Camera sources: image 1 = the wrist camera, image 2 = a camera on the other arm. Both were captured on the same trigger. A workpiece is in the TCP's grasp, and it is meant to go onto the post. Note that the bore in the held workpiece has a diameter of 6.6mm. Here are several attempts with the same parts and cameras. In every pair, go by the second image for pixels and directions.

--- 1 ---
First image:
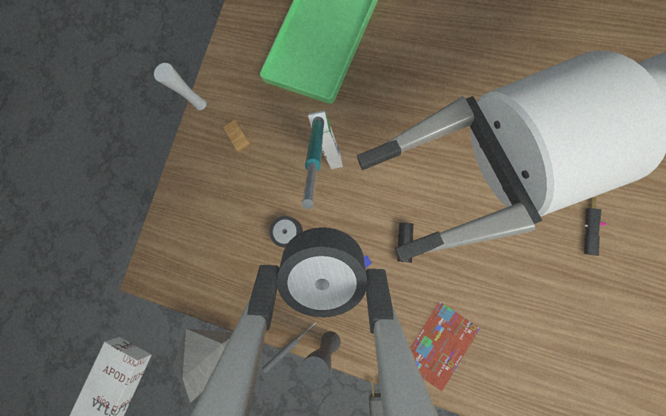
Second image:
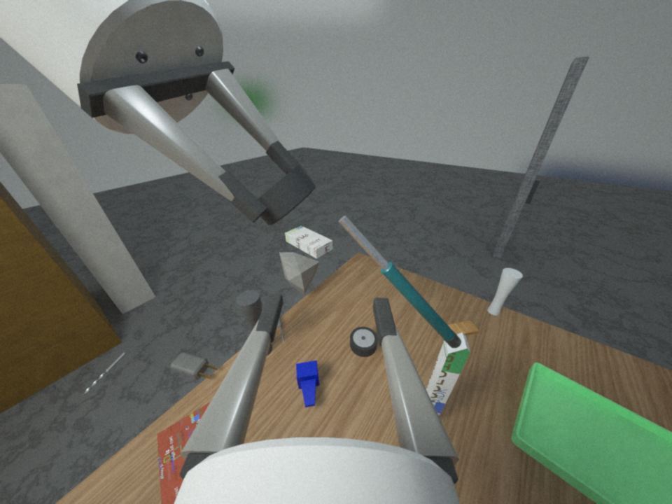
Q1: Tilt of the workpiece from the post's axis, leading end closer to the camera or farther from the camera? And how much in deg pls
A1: farther, 4°
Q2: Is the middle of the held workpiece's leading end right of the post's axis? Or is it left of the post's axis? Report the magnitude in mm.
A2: left, 17.9 mm

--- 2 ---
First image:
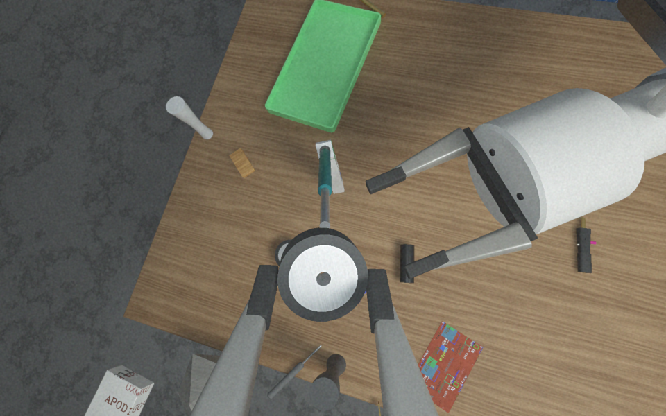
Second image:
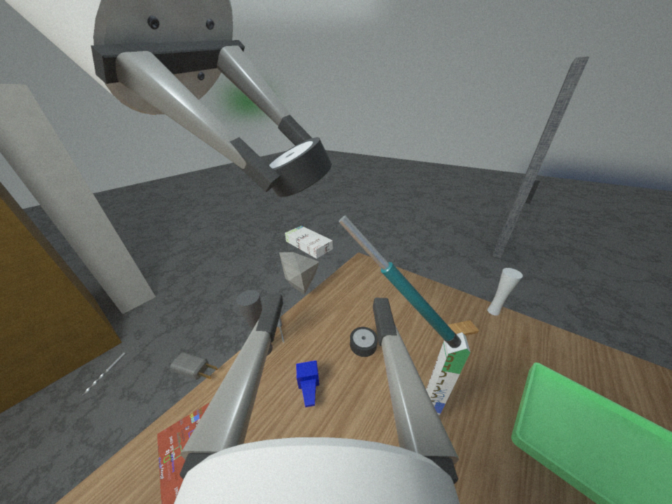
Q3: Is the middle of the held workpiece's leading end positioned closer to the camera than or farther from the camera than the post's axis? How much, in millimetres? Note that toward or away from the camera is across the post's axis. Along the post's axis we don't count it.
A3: farther, 3.2 mm
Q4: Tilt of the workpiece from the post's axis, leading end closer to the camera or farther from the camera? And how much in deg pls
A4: farther, 17°
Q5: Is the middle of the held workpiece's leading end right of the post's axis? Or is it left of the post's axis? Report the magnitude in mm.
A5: left, 0.8 mm

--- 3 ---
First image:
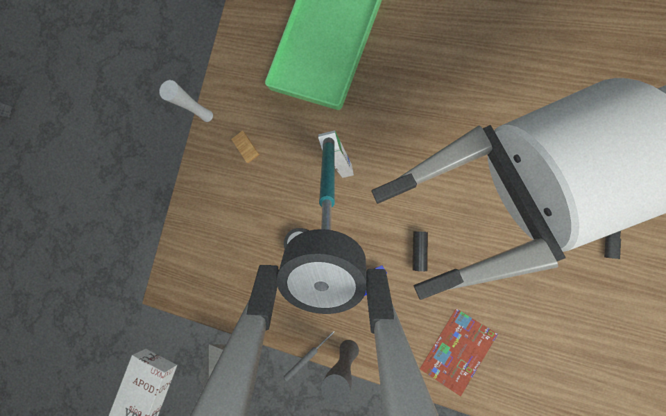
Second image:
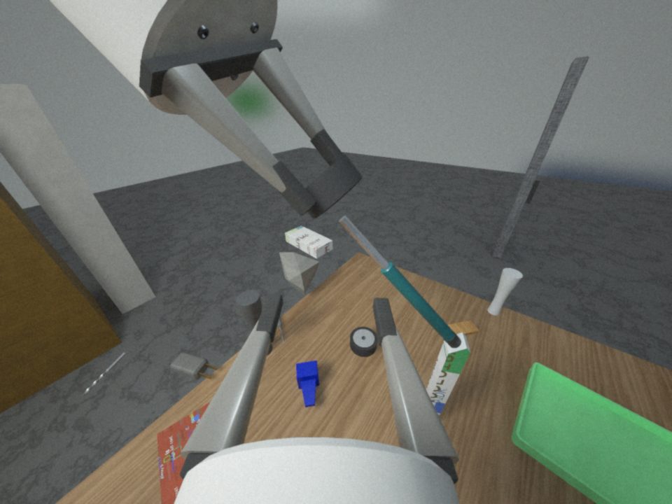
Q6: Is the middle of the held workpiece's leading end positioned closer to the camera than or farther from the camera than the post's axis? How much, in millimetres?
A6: closer, 5.3 mm
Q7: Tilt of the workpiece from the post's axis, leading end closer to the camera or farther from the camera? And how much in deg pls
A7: closer, 3°
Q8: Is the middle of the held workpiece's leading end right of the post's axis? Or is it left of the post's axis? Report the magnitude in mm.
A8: right, 6.7 mm
